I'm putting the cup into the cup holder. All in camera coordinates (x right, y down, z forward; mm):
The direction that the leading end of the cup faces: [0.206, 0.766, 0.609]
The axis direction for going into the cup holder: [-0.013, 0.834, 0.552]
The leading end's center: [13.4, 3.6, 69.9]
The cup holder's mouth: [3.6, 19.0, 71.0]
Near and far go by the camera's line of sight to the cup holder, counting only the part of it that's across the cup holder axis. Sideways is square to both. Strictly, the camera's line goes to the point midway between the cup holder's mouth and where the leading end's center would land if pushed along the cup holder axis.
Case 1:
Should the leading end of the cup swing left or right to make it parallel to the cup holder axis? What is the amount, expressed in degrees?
Left, 11.6°

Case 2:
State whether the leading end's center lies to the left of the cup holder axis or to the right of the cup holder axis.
Right

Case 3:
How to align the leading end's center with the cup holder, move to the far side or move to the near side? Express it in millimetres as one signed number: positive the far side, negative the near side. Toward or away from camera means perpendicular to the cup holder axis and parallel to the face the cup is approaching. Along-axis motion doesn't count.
-9.2

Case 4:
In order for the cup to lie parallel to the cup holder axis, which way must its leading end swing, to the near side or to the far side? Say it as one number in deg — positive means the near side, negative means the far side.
7.1
